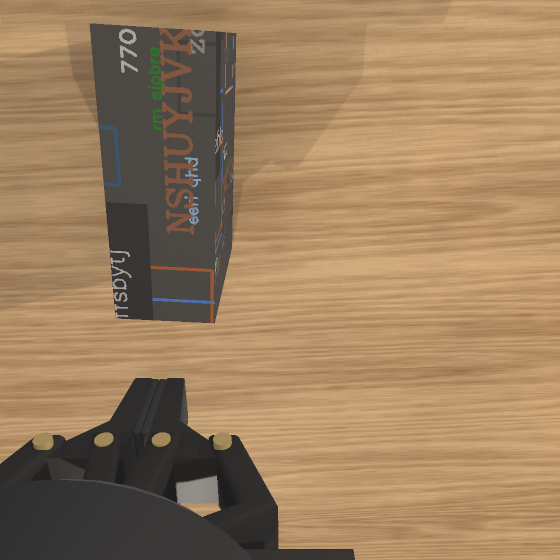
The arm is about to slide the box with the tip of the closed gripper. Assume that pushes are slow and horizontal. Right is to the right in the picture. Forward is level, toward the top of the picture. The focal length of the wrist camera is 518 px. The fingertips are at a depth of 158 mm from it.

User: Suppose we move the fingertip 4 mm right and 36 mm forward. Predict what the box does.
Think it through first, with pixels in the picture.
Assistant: The push goes from (161, 398) to (165, 292).
In the picture, it goes mostly up.
The center of mass is at (180, 165). Projected to the push's height, it's at (168, 180).
The push's line passes through the center of mass.
Pushing up, through the center of mass, slides it with almost no turn.
Answer: It slides along with almost no turn.
